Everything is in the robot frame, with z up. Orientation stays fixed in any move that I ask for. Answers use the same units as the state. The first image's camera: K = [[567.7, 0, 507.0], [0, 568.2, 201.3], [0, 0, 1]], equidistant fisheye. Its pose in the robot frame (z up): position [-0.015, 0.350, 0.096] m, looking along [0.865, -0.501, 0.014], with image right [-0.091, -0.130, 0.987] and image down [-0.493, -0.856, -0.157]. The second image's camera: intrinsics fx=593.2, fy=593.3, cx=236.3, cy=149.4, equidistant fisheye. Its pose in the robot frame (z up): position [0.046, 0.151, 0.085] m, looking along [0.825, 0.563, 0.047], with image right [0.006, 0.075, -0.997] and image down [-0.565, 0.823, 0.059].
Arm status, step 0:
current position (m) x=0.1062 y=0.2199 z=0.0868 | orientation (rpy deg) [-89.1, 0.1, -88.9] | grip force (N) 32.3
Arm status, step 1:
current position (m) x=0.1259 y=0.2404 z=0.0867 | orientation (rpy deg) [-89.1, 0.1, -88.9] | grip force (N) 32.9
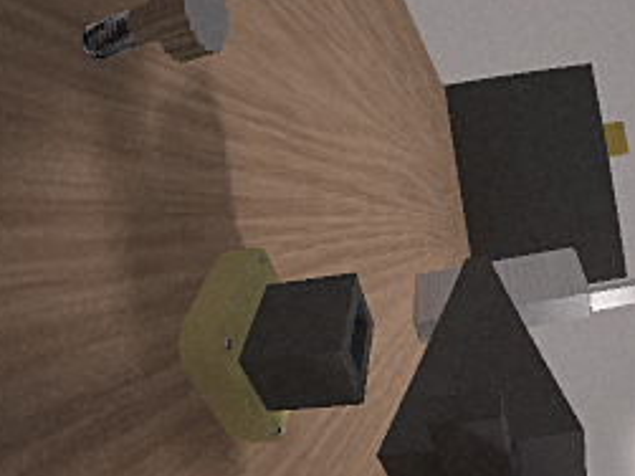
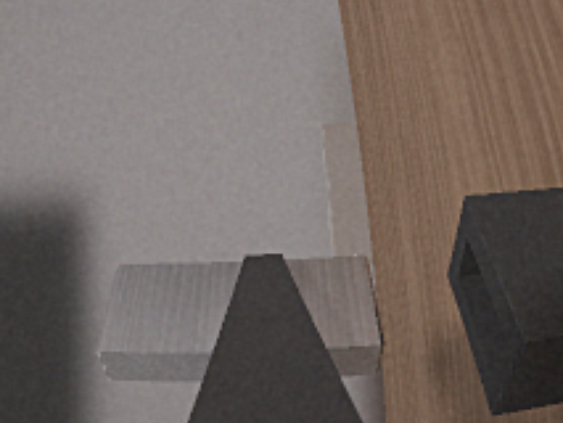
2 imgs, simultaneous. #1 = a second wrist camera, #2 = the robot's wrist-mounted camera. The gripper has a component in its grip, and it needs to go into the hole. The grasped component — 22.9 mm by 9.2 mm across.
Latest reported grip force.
32.9 N
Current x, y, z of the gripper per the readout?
x=0.1259 y=0.2404 z=0.0867
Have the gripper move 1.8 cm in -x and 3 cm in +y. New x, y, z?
x=0.1079 y=0.2704 z=0.0867
